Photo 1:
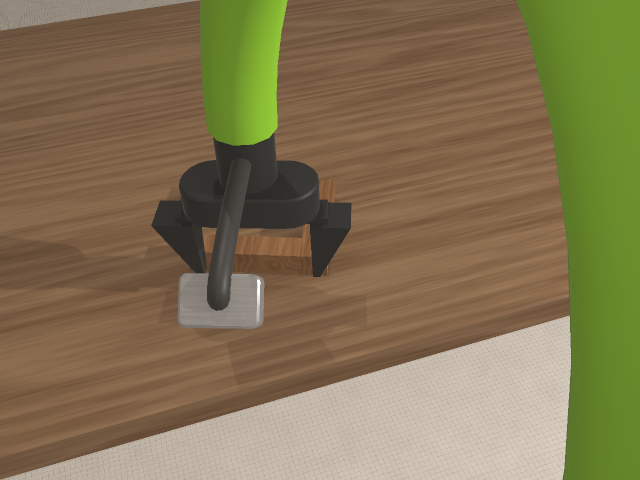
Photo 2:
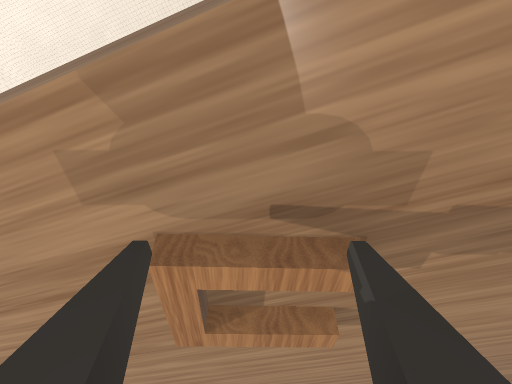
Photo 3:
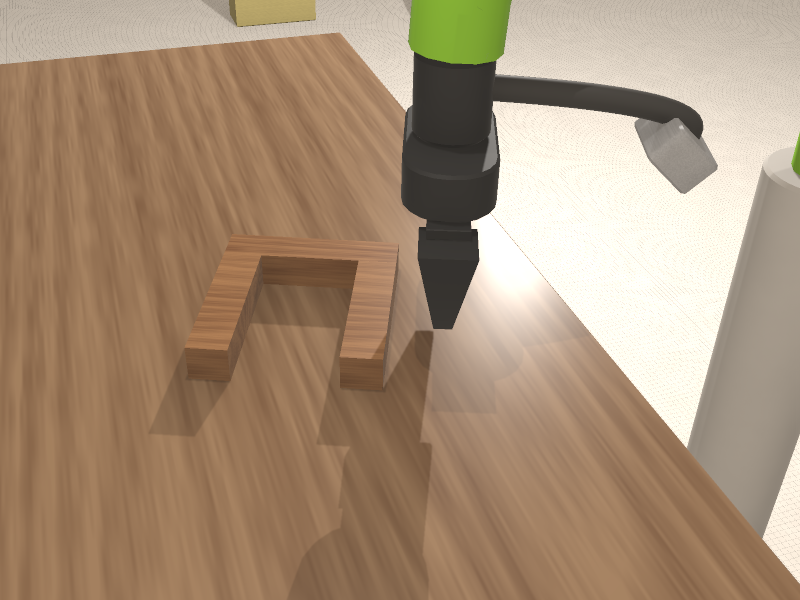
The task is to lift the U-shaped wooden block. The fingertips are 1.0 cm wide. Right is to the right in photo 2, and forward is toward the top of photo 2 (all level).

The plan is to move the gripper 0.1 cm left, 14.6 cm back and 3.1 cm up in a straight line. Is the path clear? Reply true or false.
true
